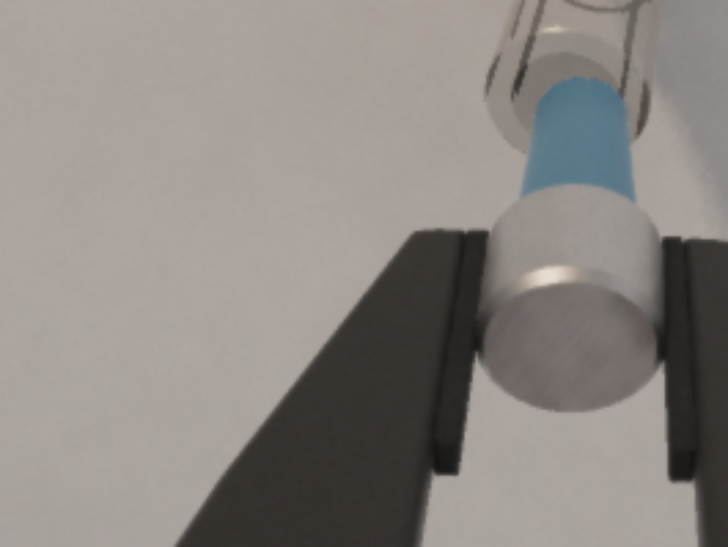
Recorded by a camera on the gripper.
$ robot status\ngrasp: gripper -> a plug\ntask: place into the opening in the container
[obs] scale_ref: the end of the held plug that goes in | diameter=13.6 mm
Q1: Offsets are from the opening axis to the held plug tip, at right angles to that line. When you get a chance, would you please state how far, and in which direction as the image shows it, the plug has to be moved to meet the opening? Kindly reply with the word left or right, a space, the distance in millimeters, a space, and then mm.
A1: left 2 mm
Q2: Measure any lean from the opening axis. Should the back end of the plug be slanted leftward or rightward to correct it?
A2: It should be slanted leftward.
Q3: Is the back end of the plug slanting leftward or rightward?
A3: It slants rightward.
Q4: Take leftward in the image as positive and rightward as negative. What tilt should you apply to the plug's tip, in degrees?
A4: -5°
